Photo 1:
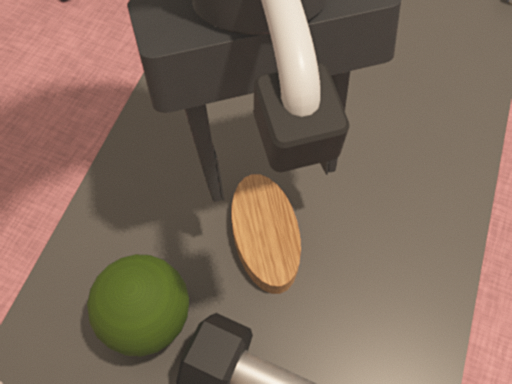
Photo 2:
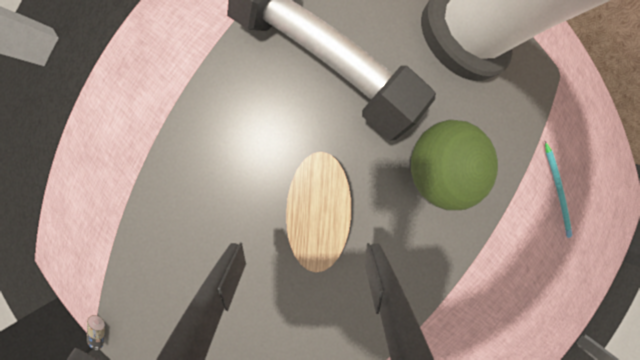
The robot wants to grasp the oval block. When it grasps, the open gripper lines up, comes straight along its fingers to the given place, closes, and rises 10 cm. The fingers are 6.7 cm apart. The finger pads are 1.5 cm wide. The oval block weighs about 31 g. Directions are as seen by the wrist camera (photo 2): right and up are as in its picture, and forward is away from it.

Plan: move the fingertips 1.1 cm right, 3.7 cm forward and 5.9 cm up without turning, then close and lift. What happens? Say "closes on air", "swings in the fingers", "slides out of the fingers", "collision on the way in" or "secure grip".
slides out of the fingers

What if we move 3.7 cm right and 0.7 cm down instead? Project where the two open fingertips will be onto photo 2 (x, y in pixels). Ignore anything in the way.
[311, 267] and [427, 261]

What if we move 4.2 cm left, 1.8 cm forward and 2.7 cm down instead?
[198, 278] and [293, 286]
